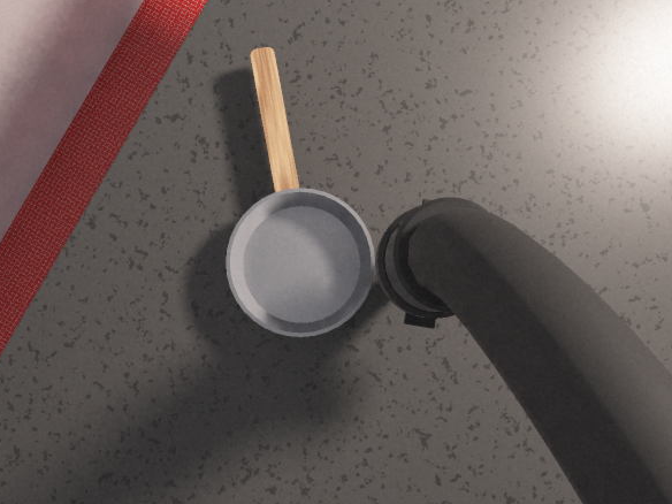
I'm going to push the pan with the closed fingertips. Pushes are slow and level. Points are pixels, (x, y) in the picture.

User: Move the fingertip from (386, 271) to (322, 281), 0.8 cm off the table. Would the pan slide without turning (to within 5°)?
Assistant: No
